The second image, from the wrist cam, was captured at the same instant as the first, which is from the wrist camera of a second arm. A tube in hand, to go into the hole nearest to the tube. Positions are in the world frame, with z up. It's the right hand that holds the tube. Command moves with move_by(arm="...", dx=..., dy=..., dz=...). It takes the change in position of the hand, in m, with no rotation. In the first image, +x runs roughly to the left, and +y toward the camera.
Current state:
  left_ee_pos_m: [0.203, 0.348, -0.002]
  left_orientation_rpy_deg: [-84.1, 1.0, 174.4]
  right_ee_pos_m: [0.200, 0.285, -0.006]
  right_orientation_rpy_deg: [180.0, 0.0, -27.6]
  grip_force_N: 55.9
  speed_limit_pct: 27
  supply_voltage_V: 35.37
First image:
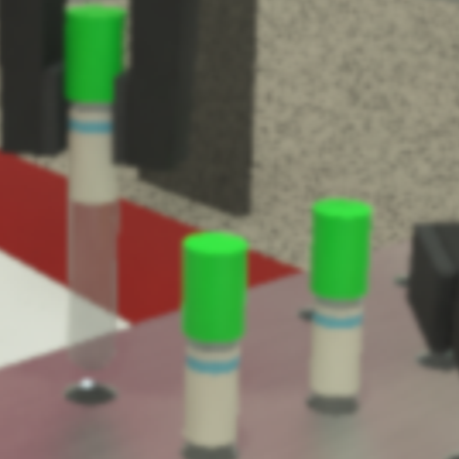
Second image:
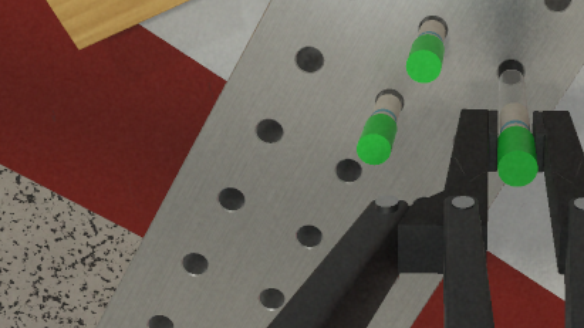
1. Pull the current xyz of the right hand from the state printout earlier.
[0.200, 0.285, -0.006]
